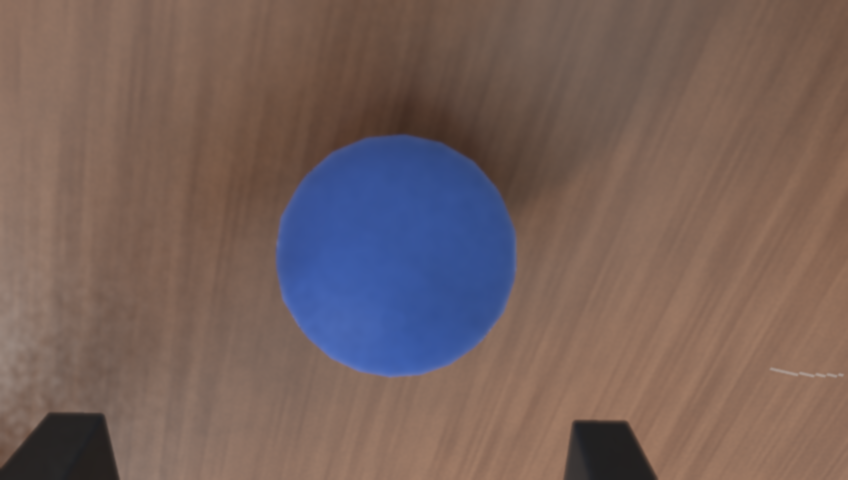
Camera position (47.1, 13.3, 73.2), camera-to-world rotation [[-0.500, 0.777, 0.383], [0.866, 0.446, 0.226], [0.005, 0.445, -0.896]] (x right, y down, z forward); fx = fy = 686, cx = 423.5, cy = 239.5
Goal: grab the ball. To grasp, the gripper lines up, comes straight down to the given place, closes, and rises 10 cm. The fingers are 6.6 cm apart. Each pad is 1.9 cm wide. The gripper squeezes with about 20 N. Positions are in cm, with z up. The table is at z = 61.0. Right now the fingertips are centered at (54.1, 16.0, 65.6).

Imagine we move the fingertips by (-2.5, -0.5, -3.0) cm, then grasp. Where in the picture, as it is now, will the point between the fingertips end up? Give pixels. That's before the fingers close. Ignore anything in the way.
(397, 228)

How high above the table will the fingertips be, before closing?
1.5 cm

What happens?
It's held firmly, and lifts cleanly.

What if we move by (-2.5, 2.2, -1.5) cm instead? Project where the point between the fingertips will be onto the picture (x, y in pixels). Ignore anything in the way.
(543, 346)

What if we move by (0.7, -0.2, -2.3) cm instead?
(328, 394)
